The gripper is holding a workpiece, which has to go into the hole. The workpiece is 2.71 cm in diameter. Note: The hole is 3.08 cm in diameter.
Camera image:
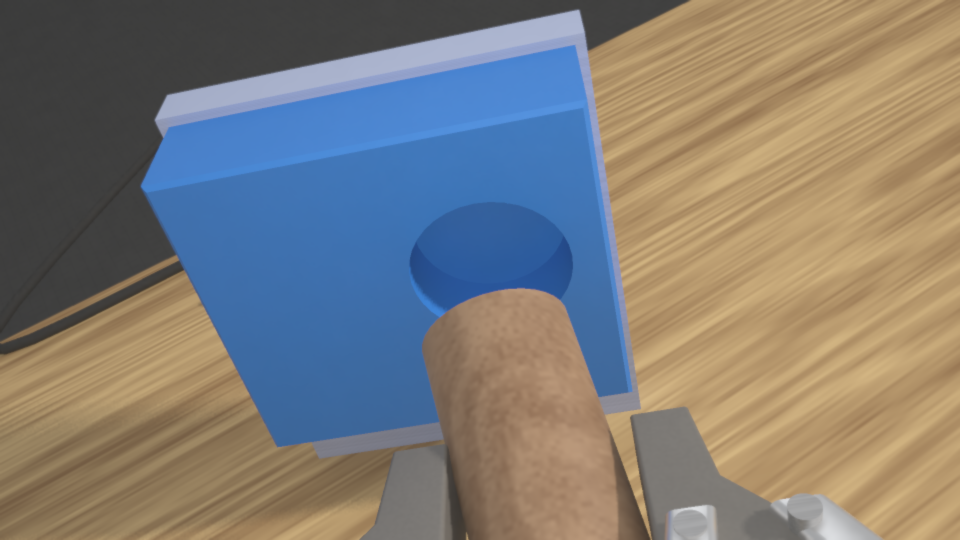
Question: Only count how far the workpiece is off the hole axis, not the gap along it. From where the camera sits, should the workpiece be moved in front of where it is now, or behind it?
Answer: in front

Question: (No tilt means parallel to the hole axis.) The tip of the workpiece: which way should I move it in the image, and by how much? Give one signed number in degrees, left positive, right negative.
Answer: -12°

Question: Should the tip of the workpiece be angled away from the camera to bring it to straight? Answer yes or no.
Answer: yes

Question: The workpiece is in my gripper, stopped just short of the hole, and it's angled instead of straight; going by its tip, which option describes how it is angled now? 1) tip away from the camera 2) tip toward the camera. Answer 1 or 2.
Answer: 2

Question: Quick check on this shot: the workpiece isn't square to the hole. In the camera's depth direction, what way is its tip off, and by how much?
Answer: Toward the camera, 14°
